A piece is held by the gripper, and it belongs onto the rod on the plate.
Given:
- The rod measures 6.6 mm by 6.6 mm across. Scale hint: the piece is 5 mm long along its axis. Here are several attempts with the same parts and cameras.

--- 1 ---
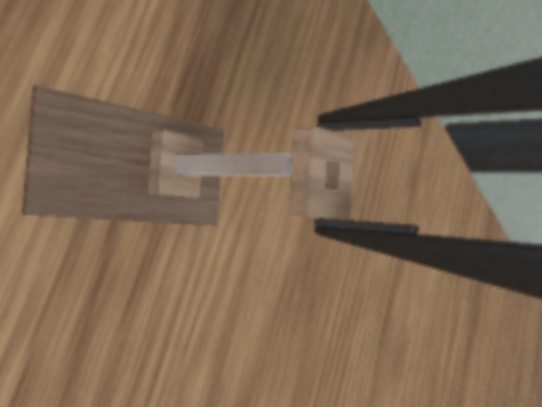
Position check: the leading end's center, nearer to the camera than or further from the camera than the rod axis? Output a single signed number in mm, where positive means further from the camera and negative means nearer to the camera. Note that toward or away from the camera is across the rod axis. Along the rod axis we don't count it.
-15
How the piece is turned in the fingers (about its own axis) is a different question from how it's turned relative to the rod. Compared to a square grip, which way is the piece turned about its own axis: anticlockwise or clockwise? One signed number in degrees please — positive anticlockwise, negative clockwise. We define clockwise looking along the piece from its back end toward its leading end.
-4
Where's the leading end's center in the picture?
(312, 174)
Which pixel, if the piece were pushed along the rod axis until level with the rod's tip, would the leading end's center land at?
(262, 174)

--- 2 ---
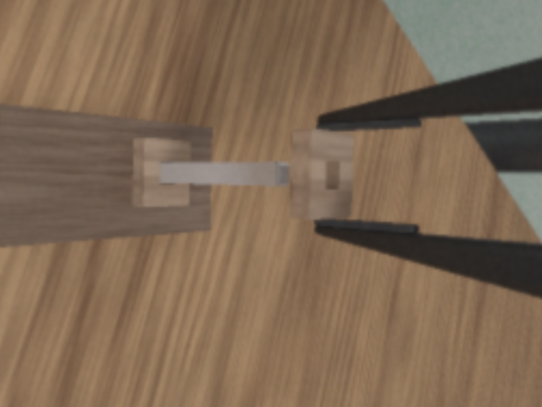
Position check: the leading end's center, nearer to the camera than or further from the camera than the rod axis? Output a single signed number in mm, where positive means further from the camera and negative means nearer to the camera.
0
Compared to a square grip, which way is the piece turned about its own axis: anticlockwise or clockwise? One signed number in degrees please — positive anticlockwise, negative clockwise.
0
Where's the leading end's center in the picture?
(312, 174)
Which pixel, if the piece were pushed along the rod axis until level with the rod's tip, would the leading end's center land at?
(284, 174)

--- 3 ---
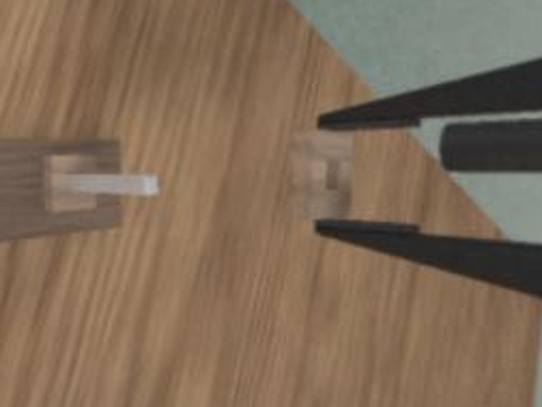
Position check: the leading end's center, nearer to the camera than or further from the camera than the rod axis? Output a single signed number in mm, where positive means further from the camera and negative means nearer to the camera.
0
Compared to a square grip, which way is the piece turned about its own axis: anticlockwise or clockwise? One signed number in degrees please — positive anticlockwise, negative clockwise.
0
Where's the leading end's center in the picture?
(312, 174)
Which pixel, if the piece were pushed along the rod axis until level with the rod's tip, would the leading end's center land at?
(152, 172)

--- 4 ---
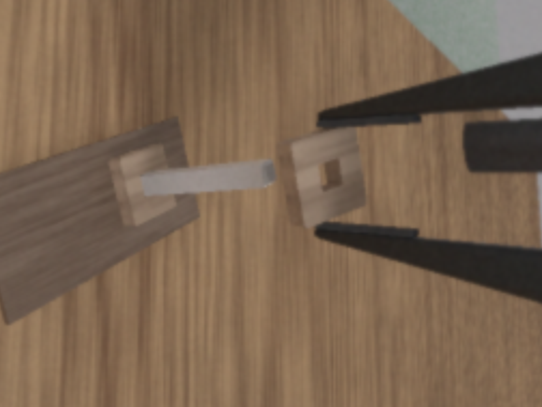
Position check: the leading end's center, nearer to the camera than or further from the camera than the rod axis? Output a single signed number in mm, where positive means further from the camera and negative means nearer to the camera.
4
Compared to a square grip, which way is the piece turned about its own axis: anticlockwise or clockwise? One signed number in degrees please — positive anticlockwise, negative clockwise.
16
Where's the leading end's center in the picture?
(314, 174)
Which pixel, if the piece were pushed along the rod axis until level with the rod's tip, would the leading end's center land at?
(277, 177)

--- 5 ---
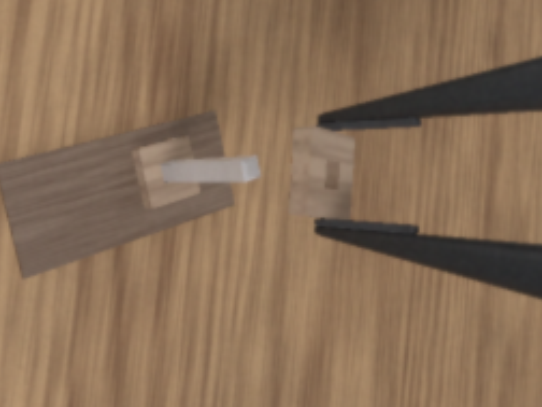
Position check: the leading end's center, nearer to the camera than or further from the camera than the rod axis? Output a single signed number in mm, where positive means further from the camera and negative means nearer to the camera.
1
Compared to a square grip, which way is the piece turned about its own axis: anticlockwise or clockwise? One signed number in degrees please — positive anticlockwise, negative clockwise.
-4
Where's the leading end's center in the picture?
(312, 174)
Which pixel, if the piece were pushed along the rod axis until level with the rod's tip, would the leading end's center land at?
(256, 175)

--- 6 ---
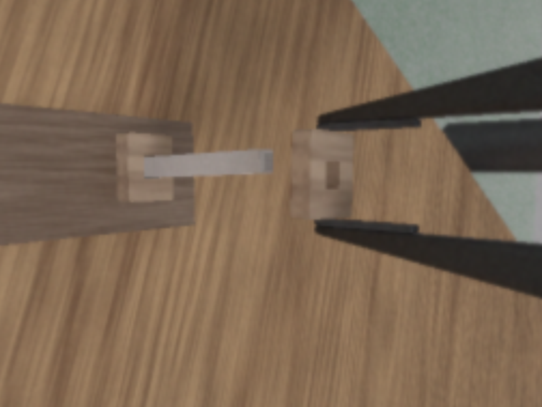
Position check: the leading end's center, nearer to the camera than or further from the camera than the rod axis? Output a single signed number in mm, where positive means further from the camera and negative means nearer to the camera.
1
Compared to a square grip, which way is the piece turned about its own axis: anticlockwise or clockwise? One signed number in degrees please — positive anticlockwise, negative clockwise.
0
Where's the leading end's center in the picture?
(312, 174)
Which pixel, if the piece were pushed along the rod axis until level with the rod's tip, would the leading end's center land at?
(271, 175)

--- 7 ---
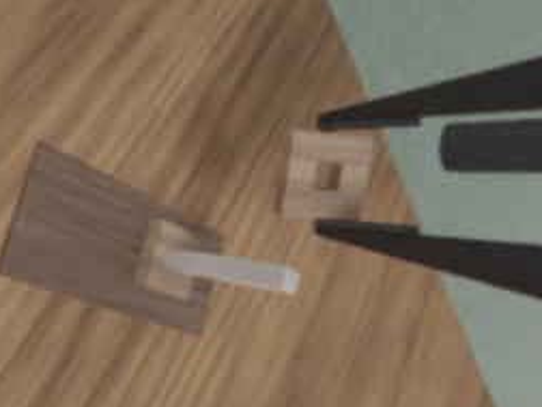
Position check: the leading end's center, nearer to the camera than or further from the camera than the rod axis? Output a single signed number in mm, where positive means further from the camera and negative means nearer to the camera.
-5
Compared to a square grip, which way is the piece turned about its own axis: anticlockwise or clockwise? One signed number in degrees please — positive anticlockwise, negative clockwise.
-3
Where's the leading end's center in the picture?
(316, 172)
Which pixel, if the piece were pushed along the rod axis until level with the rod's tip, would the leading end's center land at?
(291, 172)
